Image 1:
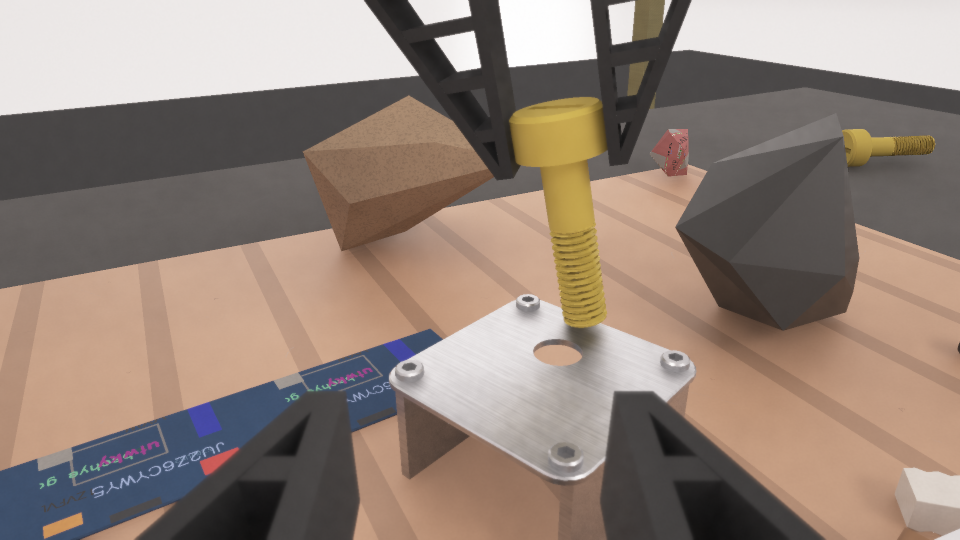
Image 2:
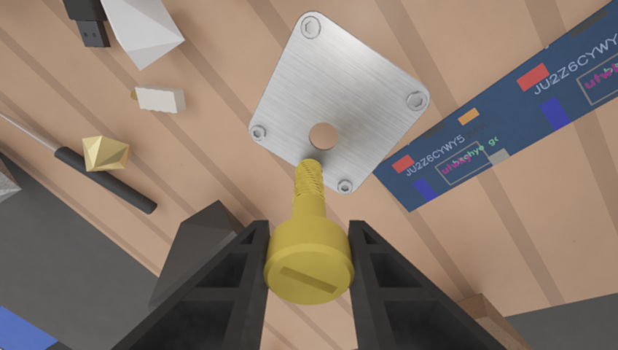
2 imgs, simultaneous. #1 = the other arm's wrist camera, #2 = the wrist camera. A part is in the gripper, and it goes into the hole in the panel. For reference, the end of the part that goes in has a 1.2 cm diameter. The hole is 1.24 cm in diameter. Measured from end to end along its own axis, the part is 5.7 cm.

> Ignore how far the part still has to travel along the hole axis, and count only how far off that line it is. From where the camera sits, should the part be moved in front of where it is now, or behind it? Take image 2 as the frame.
in front

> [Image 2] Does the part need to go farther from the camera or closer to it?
Closer to the camera, by 16.3 mm.

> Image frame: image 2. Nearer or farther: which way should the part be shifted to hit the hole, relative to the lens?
Nearer

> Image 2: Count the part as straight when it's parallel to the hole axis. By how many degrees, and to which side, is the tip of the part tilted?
10° to the left
